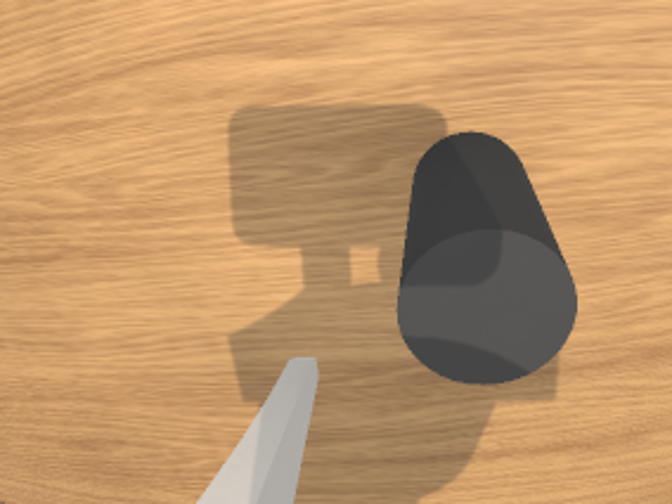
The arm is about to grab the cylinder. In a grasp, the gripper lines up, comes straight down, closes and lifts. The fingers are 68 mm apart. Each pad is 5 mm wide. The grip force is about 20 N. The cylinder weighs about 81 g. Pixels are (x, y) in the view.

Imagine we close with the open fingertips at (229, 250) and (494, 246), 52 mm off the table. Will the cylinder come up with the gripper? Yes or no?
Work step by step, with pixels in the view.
Way in: a finger hits the cylinder at (523, 293).
Answer: No
